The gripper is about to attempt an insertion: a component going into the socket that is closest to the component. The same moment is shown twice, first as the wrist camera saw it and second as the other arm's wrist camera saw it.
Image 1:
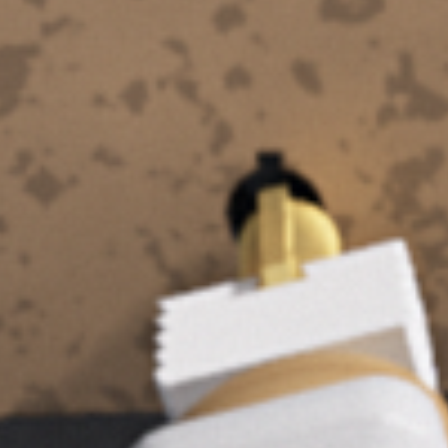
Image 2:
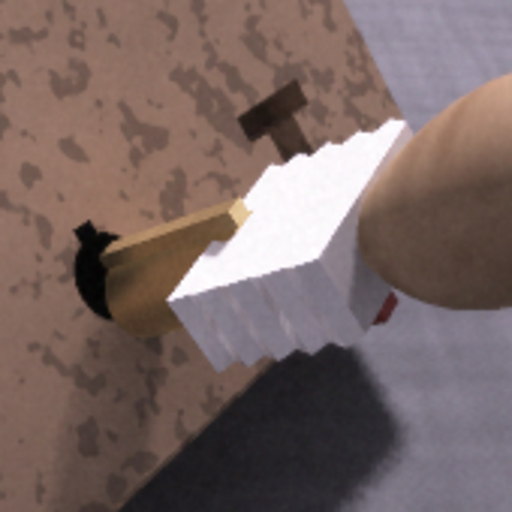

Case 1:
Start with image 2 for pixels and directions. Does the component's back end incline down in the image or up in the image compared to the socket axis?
Down
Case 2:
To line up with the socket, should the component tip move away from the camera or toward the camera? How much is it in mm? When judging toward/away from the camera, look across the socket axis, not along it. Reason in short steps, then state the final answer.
Image 2: tip at (136, 295), socket at (112, 276)
Image 1: tip at (289, 246), socket at (275, 214)
Let g be the gap along the axis, d the offset away from image 2's camera, and s the offset downward in image 2
s ≈ 2.9 mm
In image 2 it looks 1.7 mm out along the axis: 0.62 g + 0.79 d - 0.02 s = 1.7
In image 1 it looks 2.0 mm across the axis (right is positive): 1.0 d + 0.07 s = 2.0
Solving: g = 0.5 mm, d = 1.8 mm
Answer: Toward, 1.8 mm
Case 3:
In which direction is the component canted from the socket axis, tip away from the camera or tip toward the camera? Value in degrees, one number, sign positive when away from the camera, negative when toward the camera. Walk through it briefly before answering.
If it were straight, the component would be seen about 39° from end-on
It's seen about 44° from end-on
Its back end leans 44 - 39 = 5° away from the camera, so its tip points toward the camera
Answer: -5
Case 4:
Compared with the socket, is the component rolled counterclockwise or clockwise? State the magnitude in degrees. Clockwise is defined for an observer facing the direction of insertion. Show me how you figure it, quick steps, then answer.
Across its tip, its midline runs from (109, 257) to (163, 332)
Matched to the socket, that would run from (113, 253) to (159, 337)
So it's rolled about 10° counterclockwise
Answer: Counterclockwise, 10 degrees
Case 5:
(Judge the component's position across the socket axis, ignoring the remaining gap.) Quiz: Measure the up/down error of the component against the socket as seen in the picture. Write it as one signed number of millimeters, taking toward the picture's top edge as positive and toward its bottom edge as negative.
-2.9 mm
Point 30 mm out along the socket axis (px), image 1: (251, 325)
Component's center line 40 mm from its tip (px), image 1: (300, 433)
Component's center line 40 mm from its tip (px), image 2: (462, 200)
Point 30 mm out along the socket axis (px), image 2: (310, 197)
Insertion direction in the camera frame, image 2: [-0.60, 0.16, 0.79]
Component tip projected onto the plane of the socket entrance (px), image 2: (133, 296)
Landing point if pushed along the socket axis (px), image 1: (289, 244)
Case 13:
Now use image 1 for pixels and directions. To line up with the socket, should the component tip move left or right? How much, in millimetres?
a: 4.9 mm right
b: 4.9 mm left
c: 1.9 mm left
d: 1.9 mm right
c
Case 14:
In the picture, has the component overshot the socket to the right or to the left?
It has overshot to the right.
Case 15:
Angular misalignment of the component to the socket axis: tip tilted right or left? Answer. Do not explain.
Left
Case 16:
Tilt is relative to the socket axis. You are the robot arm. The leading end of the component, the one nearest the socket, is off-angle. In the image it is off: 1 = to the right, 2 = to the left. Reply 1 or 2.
2
